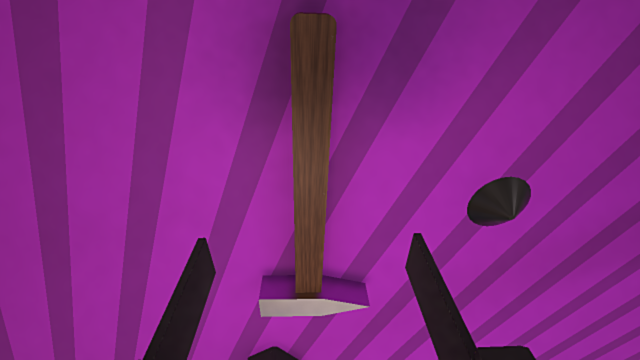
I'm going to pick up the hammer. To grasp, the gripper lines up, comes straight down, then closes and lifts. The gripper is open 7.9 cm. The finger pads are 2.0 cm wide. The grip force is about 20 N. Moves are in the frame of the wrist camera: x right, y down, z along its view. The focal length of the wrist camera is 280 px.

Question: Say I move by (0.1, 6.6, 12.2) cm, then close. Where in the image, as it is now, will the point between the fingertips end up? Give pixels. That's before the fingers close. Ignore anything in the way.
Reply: (316, 293)

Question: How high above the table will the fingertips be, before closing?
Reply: 1.2 cm

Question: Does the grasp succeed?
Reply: No.
